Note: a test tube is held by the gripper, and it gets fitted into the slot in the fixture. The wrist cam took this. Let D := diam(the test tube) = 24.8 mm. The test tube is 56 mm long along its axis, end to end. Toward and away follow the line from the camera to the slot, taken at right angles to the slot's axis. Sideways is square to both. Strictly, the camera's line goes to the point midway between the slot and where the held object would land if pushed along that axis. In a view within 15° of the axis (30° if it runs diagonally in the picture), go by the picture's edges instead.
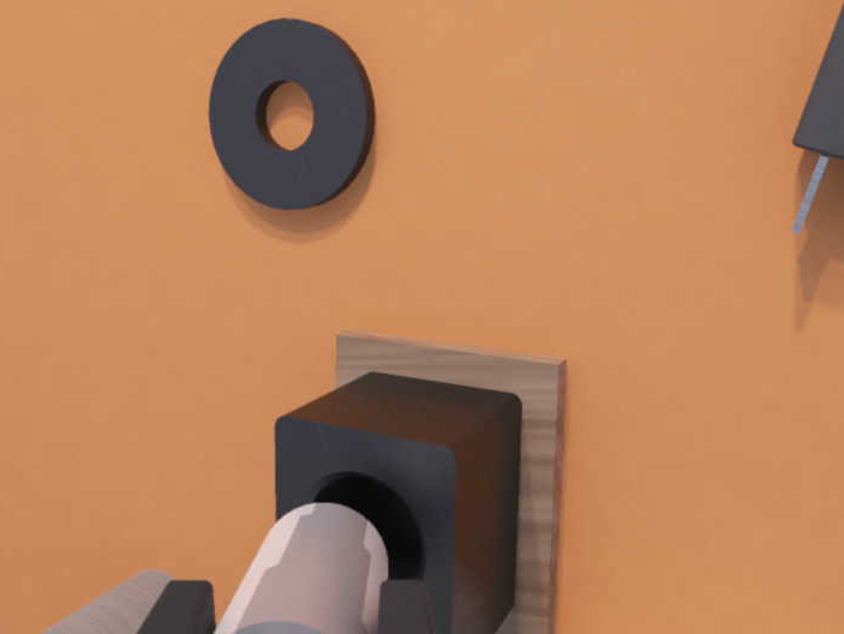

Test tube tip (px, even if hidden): (324, 565)
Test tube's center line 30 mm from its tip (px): (303, 631)
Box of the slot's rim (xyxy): [304, 479, 417, 604]
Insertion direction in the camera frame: [0.44, -0.14, 0.89]
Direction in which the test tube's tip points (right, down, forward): [0.00, -0.01, 1.00]
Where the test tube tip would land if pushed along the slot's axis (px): (358, 536)
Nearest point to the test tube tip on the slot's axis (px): (324, 571)

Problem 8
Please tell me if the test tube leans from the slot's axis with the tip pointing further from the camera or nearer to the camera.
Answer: Further

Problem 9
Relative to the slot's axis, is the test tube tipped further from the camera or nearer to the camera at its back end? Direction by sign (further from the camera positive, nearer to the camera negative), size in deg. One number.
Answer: -25

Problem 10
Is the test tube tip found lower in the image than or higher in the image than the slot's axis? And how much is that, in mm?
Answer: Higher, 1 mm

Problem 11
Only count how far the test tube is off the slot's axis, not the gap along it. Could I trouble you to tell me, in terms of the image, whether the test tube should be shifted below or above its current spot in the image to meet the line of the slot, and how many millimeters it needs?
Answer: Below, 1 mm
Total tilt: 27 deg
